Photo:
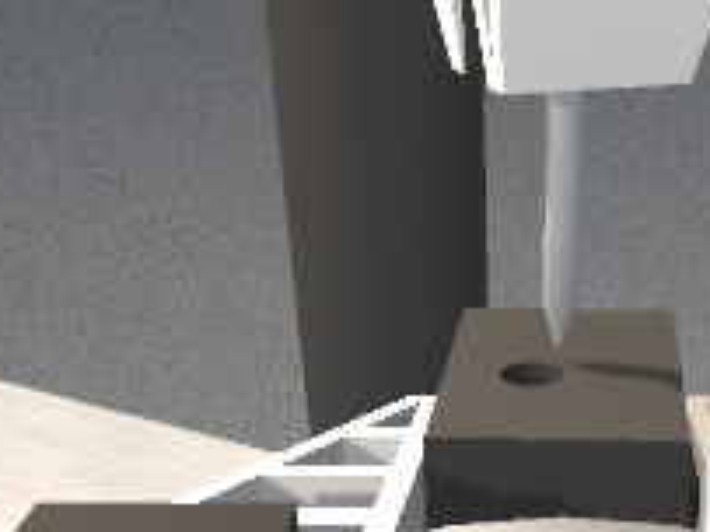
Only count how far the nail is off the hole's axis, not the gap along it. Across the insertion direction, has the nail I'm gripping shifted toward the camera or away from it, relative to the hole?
It has shifted away from the camera.
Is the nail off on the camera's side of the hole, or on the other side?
the other side
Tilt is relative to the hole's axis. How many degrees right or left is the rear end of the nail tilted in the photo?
2° right.
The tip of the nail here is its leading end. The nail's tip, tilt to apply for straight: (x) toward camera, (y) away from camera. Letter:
x
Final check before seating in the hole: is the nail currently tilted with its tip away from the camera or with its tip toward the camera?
It is tilted with its tip 7° away from the camera.
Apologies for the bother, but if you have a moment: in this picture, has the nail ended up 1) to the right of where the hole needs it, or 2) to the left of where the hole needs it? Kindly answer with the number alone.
1
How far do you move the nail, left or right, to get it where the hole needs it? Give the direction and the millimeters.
2 mm left
